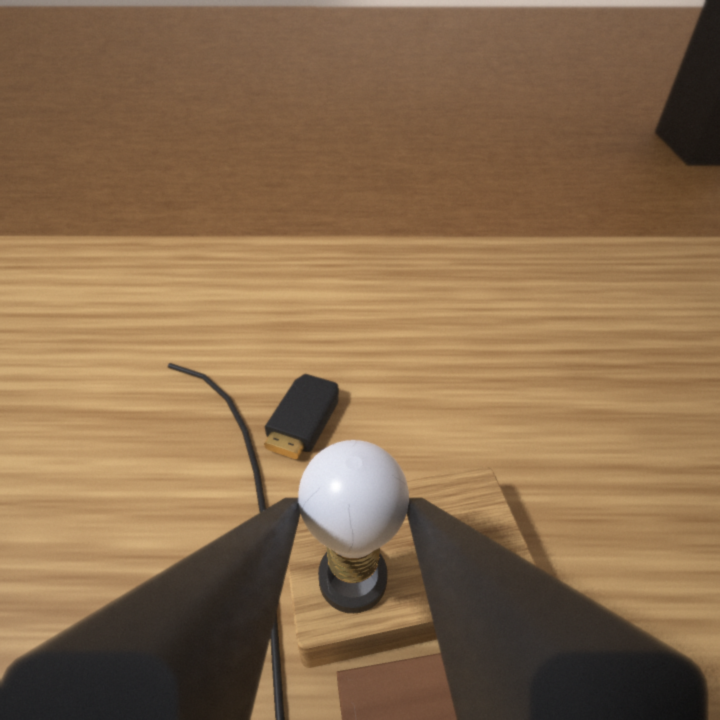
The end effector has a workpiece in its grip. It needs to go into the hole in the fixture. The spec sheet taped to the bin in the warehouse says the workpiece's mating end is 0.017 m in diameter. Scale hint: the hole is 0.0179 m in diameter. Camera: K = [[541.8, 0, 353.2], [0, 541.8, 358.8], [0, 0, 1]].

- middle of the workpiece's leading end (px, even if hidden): (353, 559)
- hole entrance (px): (352, 571)
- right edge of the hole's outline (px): (378, 571)
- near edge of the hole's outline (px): (352, 597)
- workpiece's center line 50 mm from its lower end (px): (353, 465)
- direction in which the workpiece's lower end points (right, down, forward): [0.00, 0.74, 0.68]
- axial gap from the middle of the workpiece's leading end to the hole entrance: 18.0 mm
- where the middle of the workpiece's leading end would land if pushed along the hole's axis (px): (353, 582)
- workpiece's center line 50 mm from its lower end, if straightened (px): (353, 471)
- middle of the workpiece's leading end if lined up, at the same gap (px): (352, 547)

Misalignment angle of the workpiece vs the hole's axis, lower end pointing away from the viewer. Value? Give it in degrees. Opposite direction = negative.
-2

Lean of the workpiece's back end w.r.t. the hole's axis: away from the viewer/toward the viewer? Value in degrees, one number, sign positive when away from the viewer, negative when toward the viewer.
2

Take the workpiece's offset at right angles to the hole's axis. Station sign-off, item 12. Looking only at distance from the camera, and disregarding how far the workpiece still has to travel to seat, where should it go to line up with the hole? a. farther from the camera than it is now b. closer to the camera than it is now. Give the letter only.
a

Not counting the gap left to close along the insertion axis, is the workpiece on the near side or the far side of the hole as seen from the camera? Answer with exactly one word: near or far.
near
